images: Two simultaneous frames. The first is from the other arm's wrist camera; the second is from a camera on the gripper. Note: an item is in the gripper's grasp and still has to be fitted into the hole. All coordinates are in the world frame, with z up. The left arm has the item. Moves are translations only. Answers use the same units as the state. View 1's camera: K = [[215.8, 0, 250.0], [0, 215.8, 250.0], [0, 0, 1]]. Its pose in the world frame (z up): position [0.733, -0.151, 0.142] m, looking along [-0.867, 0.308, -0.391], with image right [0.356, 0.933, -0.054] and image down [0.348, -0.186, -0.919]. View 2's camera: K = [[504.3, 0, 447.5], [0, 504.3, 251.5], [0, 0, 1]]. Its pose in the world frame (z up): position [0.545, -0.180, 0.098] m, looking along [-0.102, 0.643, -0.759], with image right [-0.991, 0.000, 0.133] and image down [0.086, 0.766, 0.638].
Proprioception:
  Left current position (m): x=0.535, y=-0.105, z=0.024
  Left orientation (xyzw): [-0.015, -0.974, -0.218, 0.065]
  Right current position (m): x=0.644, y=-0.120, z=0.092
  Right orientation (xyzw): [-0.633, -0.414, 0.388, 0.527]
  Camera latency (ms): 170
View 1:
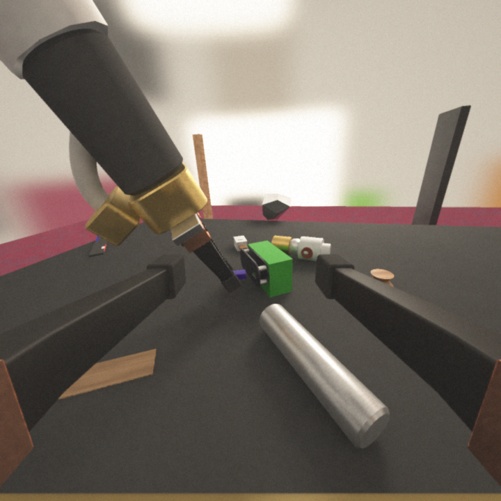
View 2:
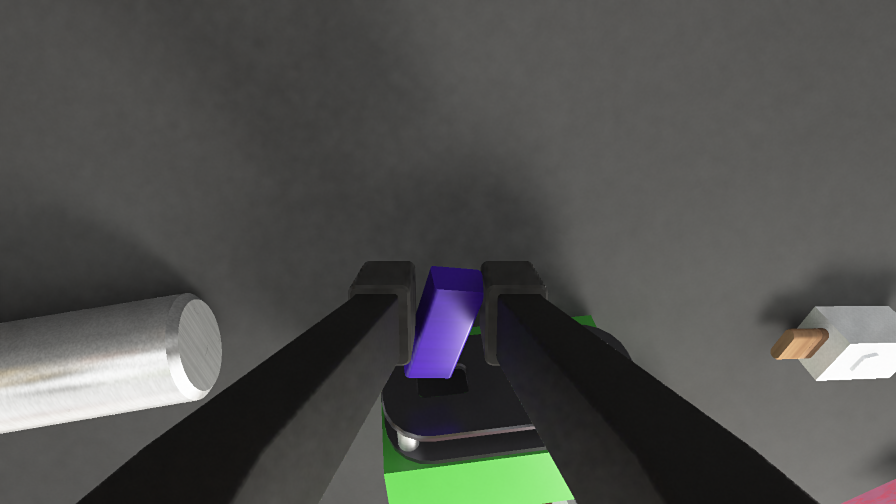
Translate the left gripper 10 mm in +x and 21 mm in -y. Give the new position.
x=0.545, y=-0.126, z=0.024
